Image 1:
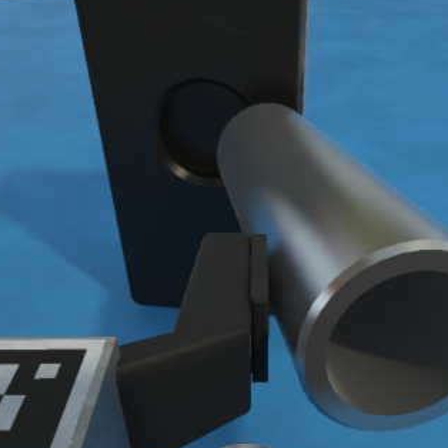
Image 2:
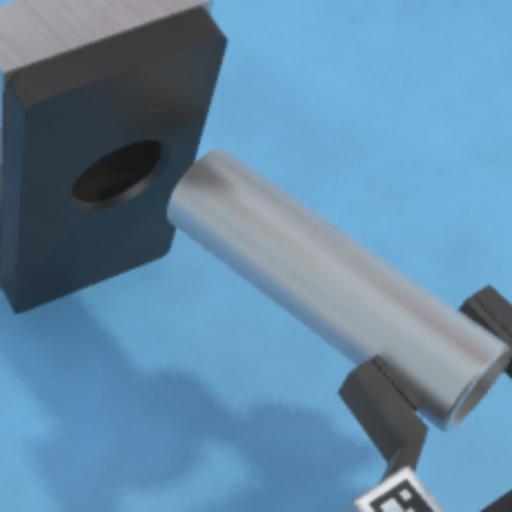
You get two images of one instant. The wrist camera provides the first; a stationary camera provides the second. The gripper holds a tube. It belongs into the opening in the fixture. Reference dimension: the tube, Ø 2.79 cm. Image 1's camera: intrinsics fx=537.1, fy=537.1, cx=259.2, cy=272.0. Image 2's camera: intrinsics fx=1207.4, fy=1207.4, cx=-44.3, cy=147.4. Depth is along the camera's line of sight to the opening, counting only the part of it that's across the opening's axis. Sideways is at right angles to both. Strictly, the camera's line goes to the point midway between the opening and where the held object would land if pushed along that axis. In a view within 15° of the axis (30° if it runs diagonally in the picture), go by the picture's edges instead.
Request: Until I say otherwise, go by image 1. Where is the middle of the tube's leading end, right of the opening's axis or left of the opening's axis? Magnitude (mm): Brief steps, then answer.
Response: Leading end at (266, 154), opening at (206, 135)
Gap along the axis ≈ 13.0 mm
Pushed straight in, it lands at (271, 137)
Its miss has a component of 61.3 px right
Scale that way ≈ 3.36 px/mm
Offset = 61.3 / 3.36 = 18.2 mm
So: 18.2 mm right
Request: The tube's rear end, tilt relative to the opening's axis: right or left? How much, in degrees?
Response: 12 degrees right
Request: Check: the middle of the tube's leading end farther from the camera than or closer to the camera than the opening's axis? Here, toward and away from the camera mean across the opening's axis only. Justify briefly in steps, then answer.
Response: Image 1: leading end at (266, 154), opening at (206, 135)
Image 2: leading end at (199, 186), opening at (120, 176)
Let g be the gap along the axis, d the offset away from image 1's camera, and s the offset to the right in image 1
s ≈ 18.3 mm
In image 1 it looks -4.0 mm out along the axis: 0.43 g + 0.9 d - 0.11 s = -4.0
In image 2 it looks 14.6 mm out along the axis: 0.9 g + 0.32 d + 0.31 s = 14.6
Solving: g = 12.9 mm, d = -8.4 mm
So: closer
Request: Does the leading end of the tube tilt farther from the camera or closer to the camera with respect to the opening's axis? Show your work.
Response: Leading end at (266, 154)
50 mm back along its center line: (312, 217)
If it were straight, that would be at (237, 255)
The difference has a component of 56.9 px closer to the camera
At about 4.25 px/mm, that's 56.9 / 4.25 = 13.4 mm
Its rear end leans asin(13.4 / 50) = 16° that way, so its leading end points farther from the camera
So: farther
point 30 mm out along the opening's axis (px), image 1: (181, 180)
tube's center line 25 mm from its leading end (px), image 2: (264, 234)
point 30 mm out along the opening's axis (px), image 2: (167, 256)
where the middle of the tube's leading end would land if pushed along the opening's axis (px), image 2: (178, 153)
